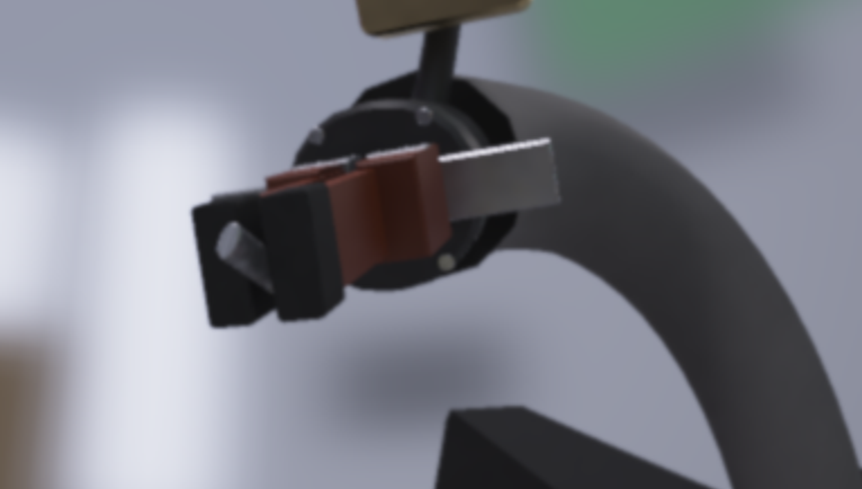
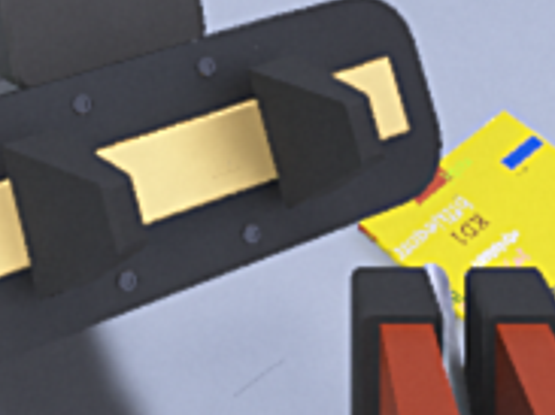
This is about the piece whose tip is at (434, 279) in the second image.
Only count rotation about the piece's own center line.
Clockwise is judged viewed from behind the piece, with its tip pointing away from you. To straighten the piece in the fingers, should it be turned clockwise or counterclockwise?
Clockwise
